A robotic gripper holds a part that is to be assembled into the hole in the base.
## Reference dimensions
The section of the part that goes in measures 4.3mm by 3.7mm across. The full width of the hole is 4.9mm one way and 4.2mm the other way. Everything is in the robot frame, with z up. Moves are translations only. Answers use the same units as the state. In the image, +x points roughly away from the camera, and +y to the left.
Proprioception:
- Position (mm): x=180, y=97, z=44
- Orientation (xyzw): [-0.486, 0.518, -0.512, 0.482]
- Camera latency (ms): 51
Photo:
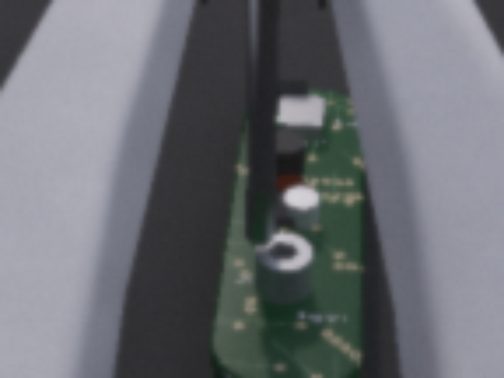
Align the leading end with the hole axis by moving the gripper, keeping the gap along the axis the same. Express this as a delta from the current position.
x=-1, y=-3, z=0
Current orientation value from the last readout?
[-0.486, 0.518, -0.512, 0.482]
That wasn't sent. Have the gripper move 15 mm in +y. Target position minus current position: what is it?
x=0, y=15, z=0
